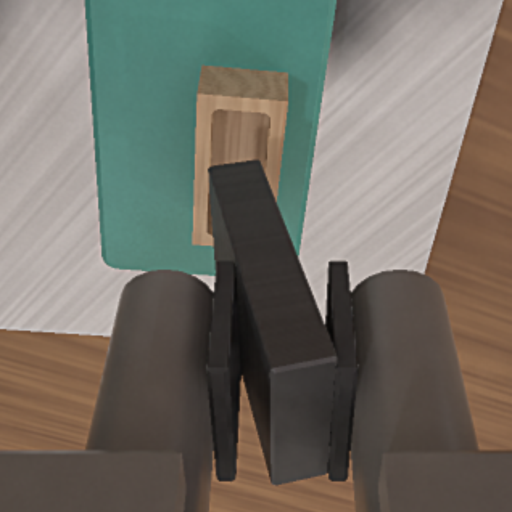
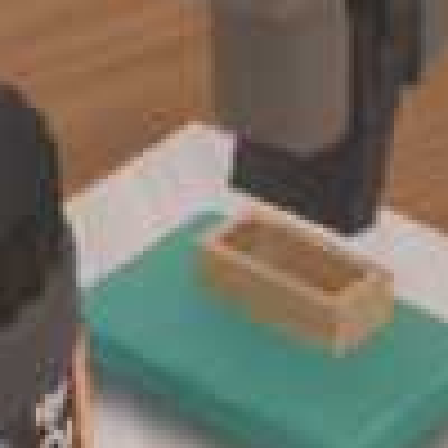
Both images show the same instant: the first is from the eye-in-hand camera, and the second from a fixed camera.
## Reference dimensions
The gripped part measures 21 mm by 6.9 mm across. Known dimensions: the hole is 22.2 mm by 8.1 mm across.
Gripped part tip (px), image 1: (236, 223)
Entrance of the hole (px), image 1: (236, 178)
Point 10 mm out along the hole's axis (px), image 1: (233, 220)
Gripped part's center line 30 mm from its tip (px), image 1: (292, 393)
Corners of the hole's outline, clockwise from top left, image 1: (211, 108), (271, 113), (258, 239), (206, 235)
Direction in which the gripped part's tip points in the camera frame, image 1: [-0.24, -0.66, 0.71]
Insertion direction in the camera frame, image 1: [0.00, -0.65, 0.76]
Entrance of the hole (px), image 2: (291, 255)
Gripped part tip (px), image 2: (301, 207)
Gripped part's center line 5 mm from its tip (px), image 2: (307, 174)
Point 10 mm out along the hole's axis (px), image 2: (290, 196)
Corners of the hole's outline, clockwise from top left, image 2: (213, 239), (250, 215), (370, 271), (334, 297)
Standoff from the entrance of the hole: 8.5 mm
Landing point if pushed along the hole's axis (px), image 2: (302, 258)
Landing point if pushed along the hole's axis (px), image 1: (239, 187)
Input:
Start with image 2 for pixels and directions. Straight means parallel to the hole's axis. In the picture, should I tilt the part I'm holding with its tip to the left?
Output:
No
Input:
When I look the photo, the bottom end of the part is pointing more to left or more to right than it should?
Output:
left
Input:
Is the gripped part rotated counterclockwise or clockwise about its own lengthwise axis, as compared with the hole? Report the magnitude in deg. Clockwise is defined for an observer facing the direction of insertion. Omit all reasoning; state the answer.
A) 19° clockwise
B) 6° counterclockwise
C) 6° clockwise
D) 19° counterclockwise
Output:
B
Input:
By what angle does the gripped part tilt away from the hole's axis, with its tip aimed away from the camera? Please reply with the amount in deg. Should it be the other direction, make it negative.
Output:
-10
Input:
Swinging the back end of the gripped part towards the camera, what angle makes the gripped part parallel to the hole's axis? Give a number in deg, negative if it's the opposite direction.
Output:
+10
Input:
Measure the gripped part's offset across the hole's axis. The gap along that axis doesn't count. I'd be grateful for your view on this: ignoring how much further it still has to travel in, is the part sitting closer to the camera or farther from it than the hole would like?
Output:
closer
